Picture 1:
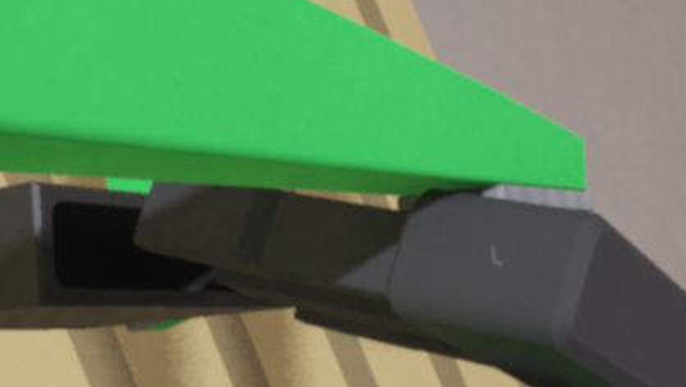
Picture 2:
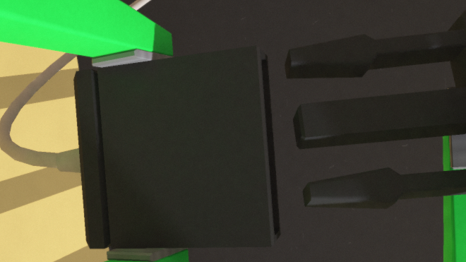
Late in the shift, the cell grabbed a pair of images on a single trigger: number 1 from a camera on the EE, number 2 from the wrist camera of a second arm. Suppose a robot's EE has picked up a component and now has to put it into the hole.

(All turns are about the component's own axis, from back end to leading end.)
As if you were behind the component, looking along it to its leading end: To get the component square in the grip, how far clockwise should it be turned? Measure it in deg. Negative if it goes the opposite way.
-18.2
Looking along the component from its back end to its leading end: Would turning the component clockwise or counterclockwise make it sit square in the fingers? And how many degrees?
counterclockwise, 18.2°
